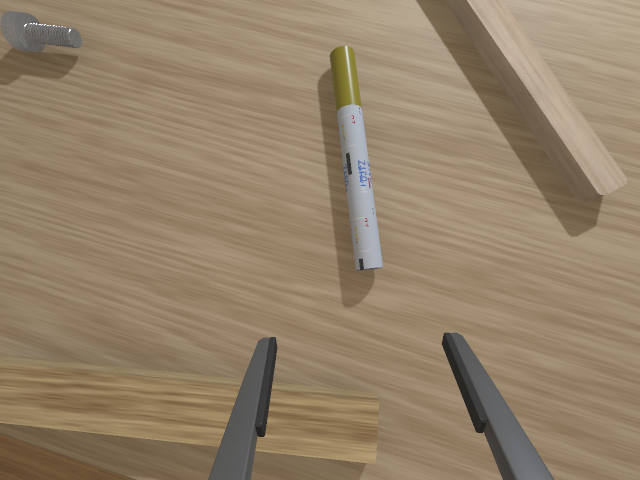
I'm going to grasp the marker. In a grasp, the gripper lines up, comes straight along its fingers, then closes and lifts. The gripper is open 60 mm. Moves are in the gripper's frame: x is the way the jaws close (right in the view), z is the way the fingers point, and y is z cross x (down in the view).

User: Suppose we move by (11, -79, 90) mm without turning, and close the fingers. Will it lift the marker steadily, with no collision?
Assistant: No

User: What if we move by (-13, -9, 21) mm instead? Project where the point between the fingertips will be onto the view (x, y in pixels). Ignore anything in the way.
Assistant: (322, 284)

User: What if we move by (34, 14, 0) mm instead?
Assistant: (448, 363)

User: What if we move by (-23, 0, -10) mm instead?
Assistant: (293, 364)

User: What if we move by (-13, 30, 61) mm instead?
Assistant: (324, 294)

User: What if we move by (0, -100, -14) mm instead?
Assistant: (377, 1)

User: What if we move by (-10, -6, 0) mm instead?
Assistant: (331, 329)

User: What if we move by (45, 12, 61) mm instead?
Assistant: (432, 265)

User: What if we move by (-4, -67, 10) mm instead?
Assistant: (346, 150)
